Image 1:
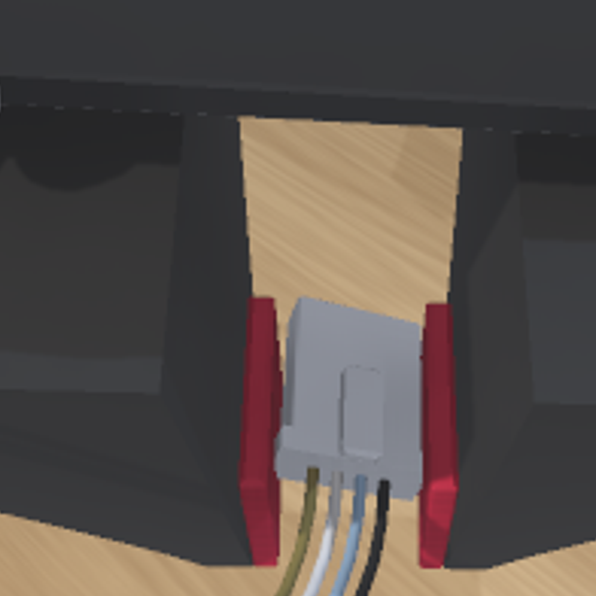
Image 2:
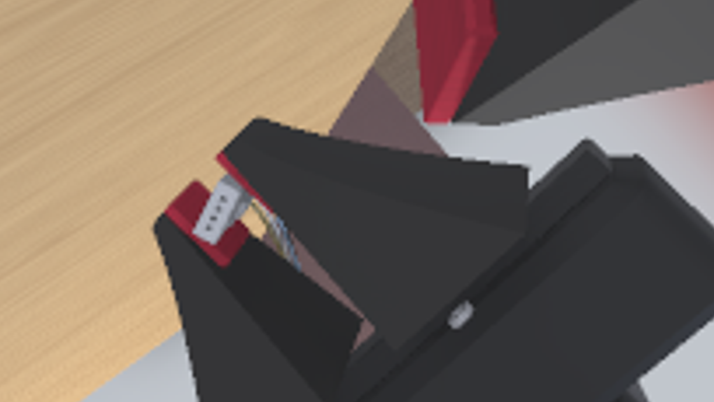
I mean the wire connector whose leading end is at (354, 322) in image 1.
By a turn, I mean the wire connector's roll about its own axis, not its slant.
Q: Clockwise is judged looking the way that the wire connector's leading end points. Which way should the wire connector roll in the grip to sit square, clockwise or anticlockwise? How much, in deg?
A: 16° anticlockwise

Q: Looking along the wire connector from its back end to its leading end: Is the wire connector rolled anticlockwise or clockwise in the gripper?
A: clockwise

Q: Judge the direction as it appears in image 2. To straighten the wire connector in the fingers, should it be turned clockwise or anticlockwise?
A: clockwise
